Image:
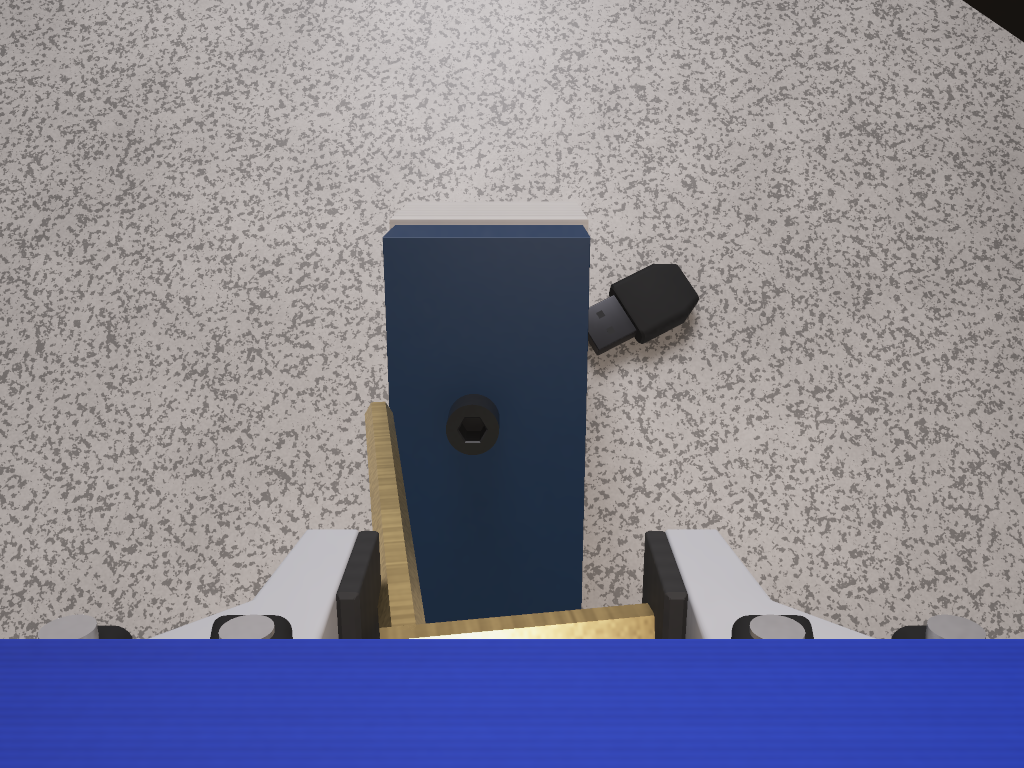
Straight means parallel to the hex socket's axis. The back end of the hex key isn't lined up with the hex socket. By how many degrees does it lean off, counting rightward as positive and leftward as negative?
+10°
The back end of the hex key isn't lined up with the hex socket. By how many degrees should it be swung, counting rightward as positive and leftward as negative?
-10°
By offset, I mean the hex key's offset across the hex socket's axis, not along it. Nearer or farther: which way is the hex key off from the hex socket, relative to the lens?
Nearer
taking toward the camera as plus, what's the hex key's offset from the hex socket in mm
+1.4 mm
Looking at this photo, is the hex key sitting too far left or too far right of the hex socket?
It's sitting too far left.
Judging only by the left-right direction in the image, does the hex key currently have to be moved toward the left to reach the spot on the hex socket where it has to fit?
No
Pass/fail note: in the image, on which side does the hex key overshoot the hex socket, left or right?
Left
